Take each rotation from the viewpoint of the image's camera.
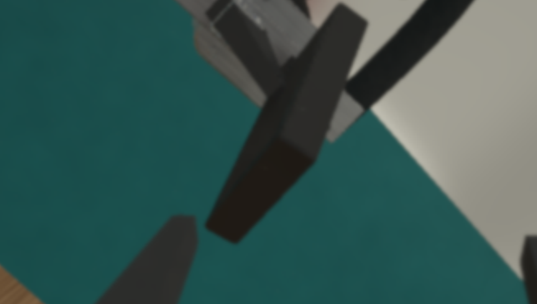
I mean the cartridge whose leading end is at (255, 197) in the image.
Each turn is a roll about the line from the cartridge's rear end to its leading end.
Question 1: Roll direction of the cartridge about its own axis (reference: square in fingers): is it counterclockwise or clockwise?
counterclockwise
